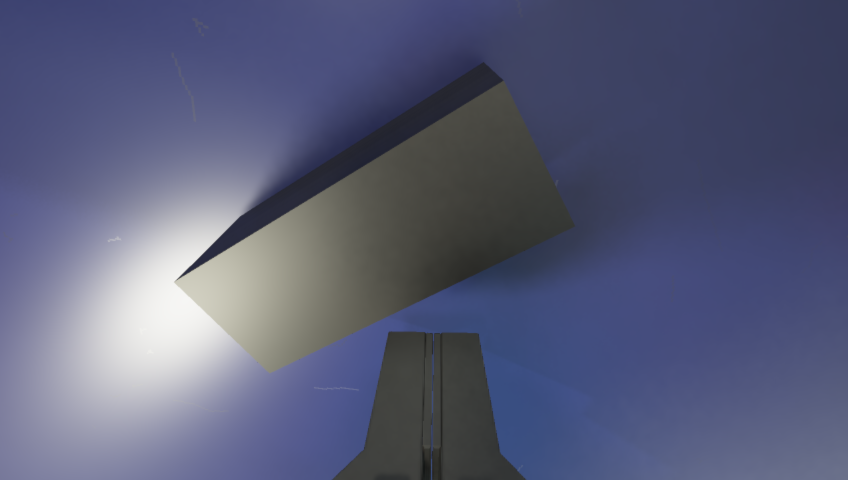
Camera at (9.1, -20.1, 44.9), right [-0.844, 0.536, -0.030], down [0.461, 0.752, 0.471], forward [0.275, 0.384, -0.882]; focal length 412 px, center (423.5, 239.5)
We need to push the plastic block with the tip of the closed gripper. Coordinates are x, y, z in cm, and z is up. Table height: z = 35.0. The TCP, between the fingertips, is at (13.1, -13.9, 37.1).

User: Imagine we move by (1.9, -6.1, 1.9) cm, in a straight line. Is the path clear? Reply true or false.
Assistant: false
